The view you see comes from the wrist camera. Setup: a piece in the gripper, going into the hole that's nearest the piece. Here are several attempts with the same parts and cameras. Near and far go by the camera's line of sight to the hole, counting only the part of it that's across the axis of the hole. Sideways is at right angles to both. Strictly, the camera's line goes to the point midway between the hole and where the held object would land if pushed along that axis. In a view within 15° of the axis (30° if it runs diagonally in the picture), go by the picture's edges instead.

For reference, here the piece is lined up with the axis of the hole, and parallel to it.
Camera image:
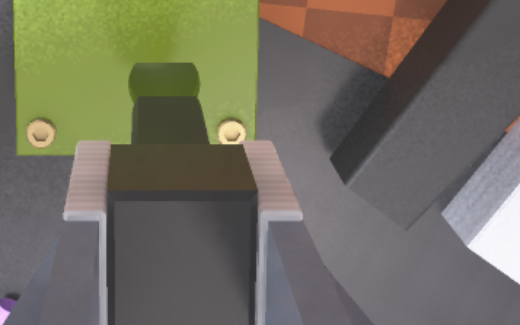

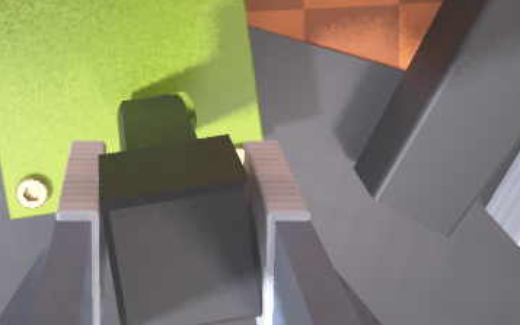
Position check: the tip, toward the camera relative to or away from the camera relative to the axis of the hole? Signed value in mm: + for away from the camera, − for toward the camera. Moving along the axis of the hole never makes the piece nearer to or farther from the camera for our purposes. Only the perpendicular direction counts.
-1.6
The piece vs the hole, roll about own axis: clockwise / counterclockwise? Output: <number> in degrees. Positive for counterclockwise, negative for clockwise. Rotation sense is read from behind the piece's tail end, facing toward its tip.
0
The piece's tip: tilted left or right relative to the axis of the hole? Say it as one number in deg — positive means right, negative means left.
-3
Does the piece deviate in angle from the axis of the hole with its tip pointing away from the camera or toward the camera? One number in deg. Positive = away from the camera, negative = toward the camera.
0
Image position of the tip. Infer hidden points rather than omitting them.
(152, 117)
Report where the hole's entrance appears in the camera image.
(157, 119)
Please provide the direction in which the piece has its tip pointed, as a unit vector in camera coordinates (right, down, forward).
[-0.05, -0.18, 0.98]

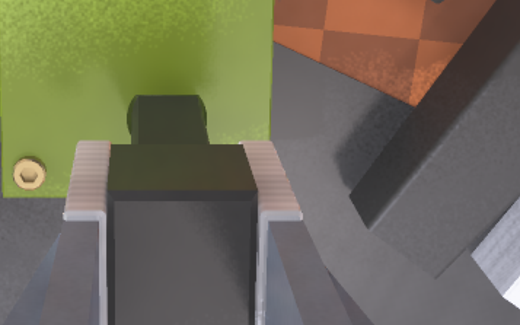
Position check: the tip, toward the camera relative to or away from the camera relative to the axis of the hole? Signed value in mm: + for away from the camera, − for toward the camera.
-0.8
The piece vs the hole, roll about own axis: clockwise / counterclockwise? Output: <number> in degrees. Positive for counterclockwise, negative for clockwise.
0
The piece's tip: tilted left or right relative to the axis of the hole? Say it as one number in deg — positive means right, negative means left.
0
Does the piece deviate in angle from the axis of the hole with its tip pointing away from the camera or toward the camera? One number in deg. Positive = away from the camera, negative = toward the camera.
0
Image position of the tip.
(167, 115)
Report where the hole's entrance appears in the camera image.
(166, 119)
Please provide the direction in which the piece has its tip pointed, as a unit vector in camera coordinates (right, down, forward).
[0.00, -0.19, 0.98]

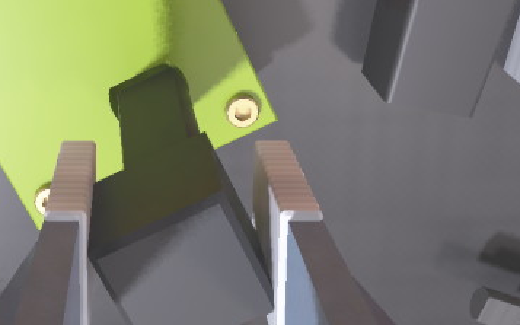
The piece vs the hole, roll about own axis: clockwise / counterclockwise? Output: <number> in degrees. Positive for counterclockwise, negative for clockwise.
0
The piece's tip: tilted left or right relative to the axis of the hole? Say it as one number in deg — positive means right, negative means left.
0
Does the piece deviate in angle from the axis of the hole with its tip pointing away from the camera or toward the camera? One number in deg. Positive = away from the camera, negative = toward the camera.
0
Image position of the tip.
(152, 95)
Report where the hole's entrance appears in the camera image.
(149, 95)
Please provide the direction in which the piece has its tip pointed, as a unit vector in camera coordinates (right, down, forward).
[-0.05, -0.29, 0.96]

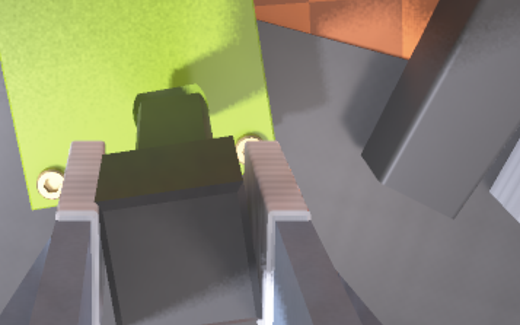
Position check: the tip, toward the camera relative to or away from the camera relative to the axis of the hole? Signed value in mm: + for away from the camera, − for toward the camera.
-2.4
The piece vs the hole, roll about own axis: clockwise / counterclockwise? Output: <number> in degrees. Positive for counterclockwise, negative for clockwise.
-1
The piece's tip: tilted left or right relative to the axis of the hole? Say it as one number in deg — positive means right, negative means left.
+1
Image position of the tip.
(173, 115)
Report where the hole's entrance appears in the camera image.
(170, 111)
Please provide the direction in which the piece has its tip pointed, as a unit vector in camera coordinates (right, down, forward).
[0.02, -0.19, 0.98]

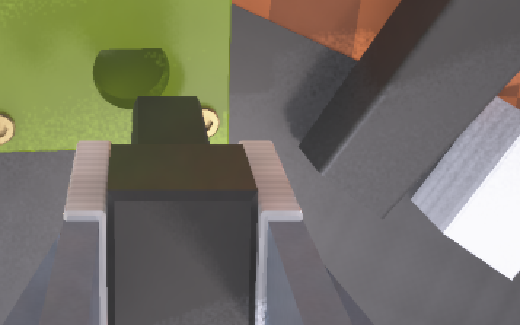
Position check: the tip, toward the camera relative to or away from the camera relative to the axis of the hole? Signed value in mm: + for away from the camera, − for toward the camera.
+7.8
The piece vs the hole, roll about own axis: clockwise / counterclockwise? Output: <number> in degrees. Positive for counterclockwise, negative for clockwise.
0
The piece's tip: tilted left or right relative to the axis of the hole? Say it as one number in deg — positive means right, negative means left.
+5
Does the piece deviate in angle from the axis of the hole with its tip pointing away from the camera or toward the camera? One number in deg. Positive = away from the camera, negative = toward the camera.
+2
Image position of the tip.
(167, 115)
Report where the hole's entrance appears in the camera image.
(131, 72)
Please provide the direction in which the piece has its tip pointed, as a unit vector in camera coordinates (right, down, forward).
[0.00, -0.19, 0.98]

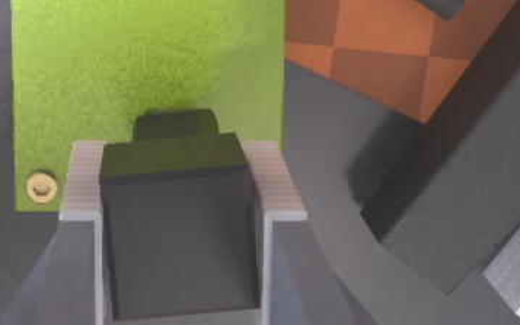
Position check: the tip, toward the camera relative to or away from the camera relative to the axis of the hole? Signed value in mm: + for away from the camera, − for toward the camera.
-0.5
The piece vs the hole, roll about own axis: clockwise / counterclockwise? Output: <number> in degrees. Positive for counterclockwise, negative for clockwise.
+5
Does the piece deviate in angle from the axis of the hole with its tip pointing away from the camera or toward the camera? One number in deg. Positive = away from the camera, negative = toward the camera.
+3
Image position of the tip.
(167, 132)
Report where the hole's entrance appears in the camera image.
(179, 132)
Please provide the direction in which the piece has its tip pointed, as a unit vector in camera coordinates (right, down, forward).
[0.00, -0.10, 0.99]

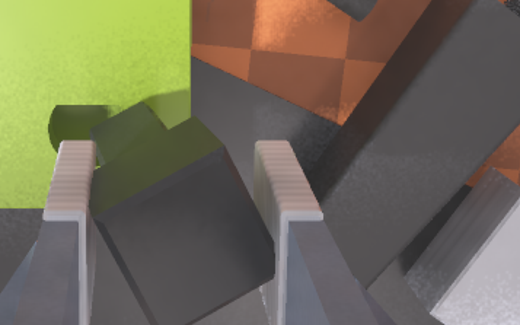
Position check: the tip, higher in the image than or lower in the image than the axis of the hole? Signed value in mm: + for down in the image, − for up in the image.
-0.1
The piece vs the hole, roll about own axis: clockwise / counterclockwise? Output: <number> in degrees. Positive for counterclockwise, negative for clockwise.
+27
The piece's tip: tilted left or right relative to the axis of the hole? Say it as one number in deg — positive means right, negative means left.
-9
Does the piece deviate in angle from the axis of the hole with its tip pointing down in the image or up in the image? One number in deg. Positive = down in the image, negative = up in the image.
0
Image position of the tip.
(124, 131)
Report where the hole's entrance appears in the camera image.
(87, 129)
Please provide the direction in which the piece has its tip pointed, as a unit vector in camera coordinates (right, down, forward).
[-0.15, -0.11, 0.98]
